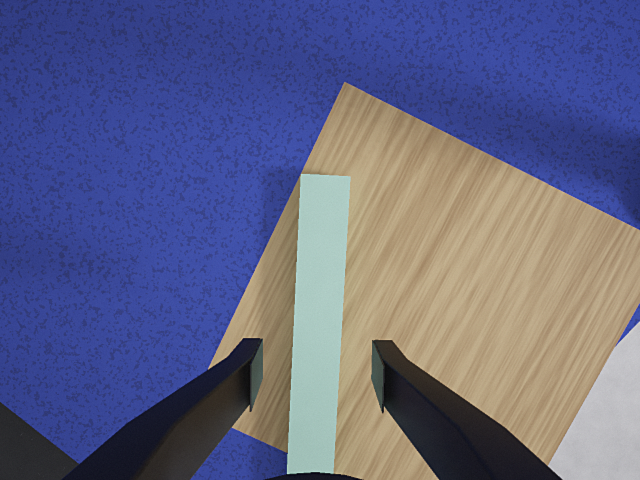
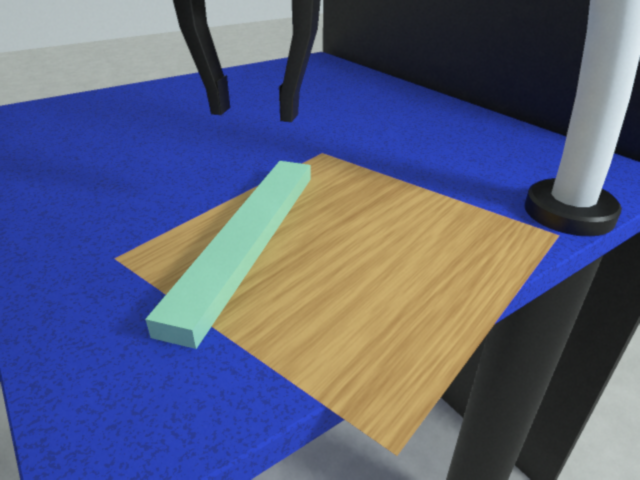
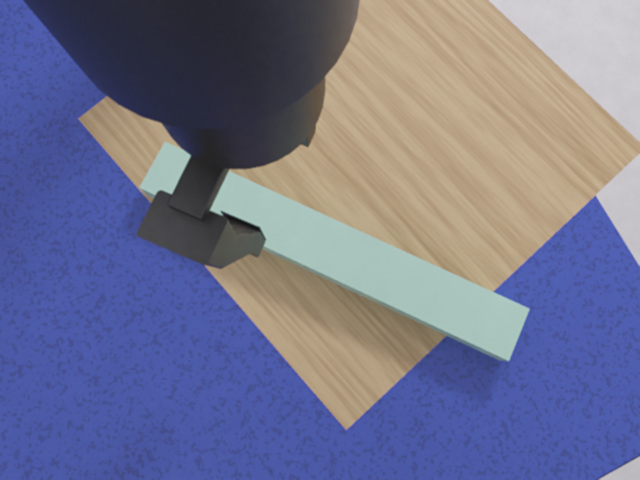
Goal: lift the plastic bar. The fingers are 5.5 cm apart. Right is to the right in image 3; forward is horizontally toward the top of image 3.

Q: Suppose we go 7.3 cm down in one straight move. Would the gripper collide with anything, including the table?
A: No
